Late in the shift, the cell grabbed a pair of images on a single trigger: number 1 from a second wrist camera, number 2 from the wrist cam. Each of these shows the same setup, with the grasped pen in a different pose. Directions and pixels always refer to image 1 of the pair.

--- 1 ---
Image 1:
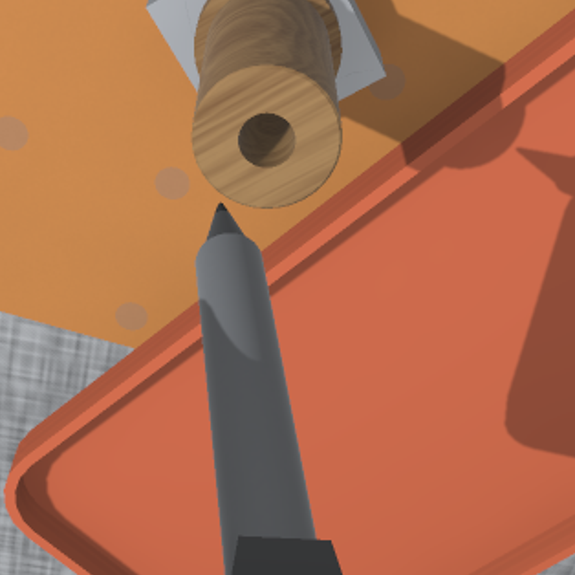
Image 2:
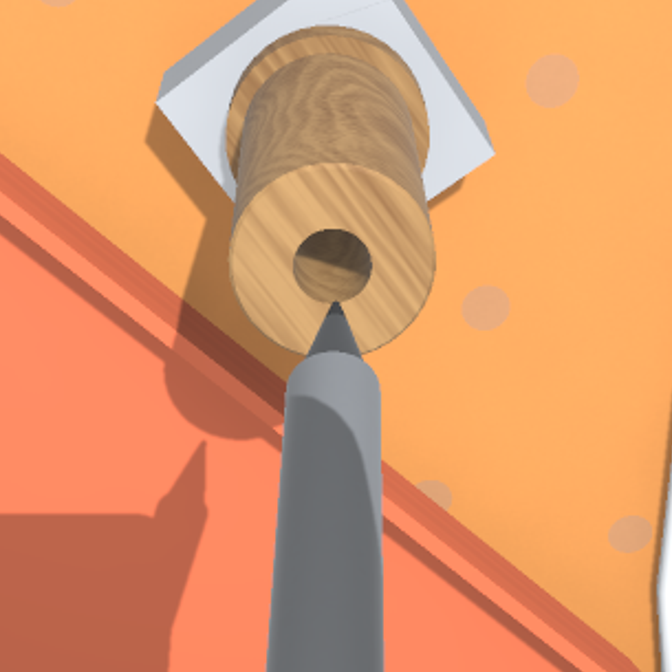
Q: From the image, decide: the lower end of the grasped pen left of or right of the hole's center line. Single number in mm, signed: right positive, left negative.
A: -5.5
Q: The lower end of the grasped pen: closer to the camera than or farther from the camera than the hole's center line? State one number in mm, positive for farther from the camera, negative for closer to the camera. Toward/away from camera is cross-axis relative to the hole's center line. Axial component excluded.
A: -0.3
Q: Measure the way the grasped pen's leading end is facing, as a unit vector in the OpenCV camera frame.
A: [-0.10, -0.60, 0.79]

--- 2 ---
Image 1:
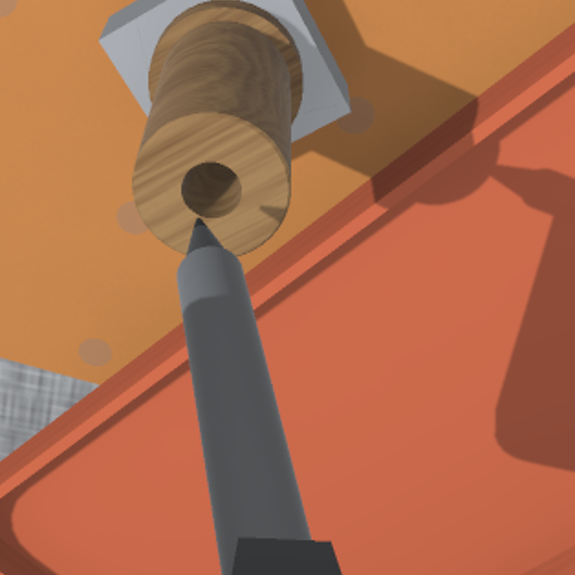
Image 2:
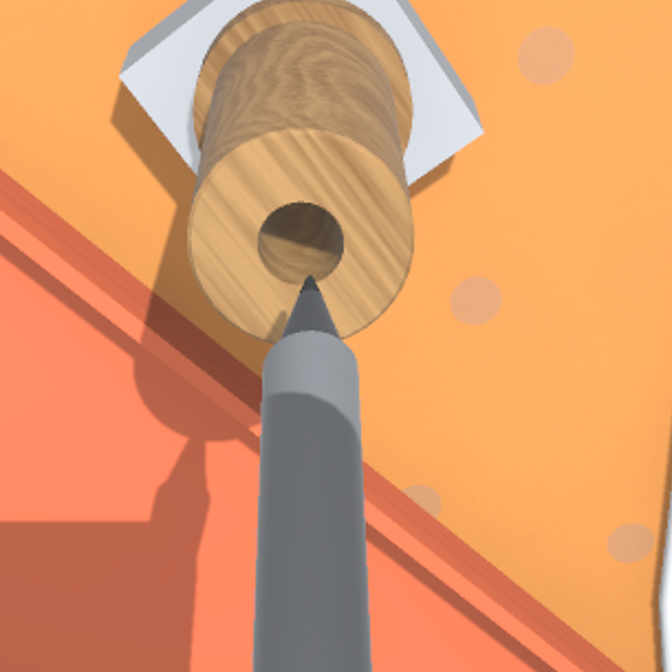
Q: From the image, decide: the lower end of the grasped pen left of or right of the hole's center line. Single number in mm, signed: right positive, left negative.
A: -1.0
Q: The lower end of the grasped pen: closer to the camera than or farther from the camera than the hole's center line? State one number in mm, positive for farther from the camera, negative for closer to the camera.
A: -0.8
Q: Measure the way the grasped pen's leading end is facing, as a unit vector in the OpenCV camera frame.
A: [-0.14, -0.58, 0.80]

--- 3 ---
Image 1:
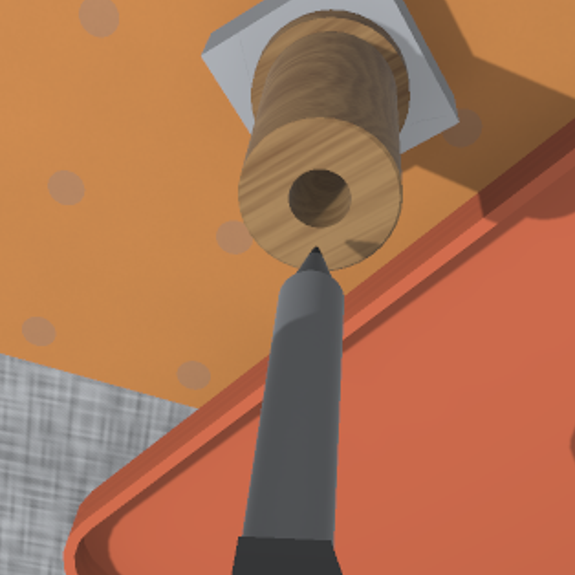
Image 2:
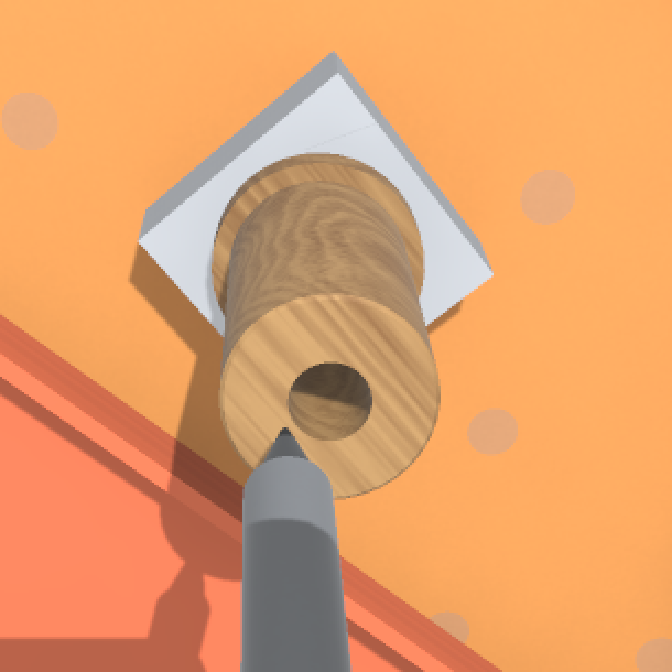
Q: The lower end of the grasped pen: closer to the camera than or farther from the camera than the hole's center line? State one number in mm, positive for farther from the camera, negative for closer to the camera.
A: 4.3
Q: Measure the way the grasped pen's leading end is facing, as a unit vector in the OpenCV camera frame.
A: [0.08, -0.53, 0.84]

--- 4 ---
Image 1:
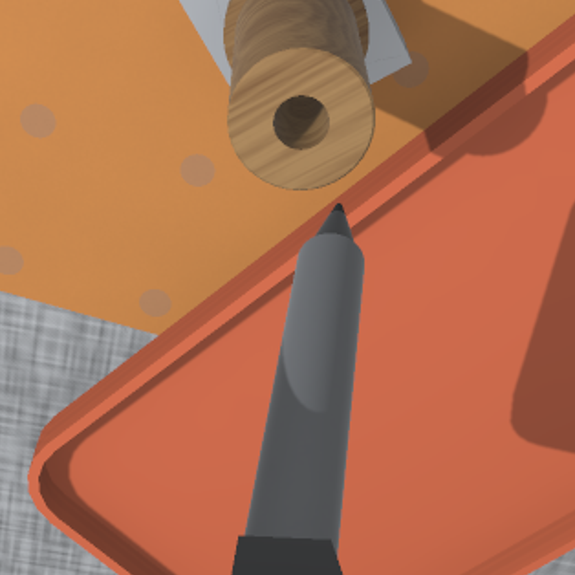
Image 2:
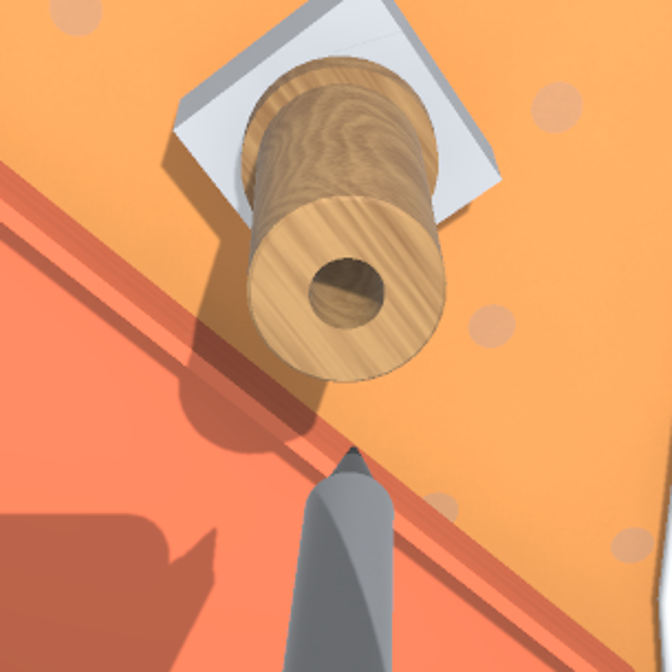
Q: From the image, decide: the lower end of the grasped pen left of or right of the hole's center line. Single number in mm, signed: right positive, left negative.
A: 3.9
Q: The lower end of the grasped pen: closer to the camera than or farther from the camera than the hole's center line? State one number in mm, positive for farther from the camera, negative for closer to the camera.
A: 0.8
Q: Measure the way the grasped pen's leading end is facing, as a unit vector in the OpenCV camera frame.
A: [0.12, -0.60, 0.79]
